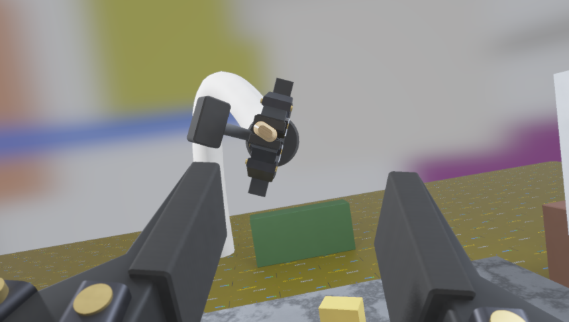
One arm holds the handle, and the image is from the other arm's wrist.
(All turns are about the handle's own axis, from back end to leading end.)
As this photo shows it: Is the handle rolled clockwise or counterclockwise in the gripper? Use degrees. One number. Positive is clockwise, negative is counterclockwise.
19
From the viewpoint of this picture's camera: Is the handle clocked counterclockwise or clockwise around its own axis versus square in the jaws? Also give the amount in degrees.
19 degrees clockwise
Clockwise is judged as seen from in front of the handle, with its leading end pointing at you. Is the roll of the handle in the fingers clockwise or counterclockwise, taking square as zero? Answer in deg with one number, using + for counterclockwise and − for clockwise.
-19
